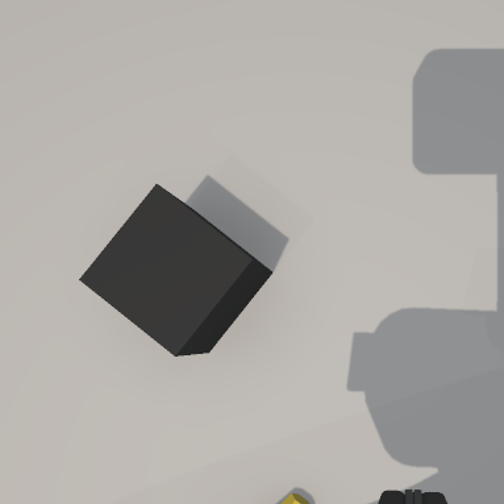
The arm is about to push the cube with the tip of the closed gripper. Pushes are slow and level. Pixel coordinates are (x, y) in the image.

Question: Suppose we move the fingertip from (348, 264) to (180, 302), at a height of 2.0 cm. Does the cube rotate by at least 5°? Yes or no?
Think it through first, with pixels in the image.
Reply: In the image, it goes mostly left.
The center of mass is at (185, 275).
The push's line passes below the center of mass.
Pushing left, below the center of mass, turns it clockwise.
Answer: Yes
